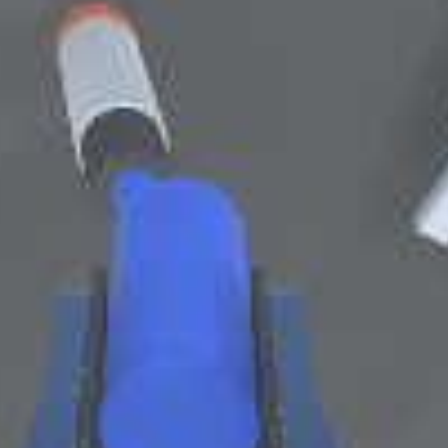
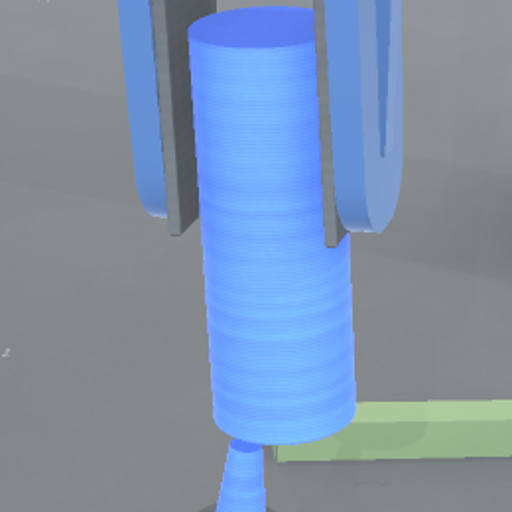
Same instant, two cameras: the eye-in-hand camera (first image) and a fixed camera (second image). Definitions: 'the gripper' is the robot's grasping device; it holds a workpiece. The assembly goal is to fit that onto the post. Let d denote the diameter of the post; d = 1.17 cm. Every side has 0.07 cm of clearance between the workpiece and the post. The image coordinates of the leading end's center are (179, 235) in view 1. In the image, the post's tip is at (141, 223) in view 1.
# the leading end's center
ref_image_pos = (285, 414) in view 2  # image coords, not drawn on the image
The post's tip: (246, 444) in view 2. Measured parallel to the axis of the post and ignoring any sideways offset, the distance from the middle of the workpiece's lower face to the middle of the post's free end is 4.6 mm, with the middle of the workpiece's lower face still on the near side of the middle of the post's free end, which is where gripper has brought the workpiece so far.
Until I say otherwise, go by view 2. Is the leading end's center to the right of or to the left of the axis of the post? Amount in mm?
4 mm right

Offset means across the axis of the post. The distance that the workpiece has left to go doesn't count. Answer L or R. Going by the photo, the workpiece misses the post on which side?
R

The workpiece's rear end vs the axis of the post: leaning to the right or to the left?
Left

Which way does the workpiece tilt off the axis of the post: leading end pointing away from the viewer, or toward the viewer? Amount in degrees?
2° toward

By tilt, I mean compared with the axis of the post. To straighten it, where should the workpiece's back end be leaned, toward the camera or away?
It should be leaned toward the camera.

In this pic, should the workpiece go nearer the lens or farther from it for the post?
Farther

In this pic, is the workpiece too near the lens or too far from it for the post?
Too near
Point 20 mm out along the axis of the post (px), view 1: (160, 297)
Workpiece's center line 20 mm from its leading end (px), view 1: (179, 313)
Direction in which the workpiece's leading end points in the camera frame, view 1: [0.00, -0.47, 0.88]
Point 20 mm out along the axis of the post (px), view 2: (258, 278)
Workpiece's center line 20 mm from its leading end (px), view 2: (276, 241)
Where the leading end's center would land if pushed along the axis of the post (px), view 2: (282, 451)
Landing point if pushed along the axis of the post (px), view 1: (174, 219)
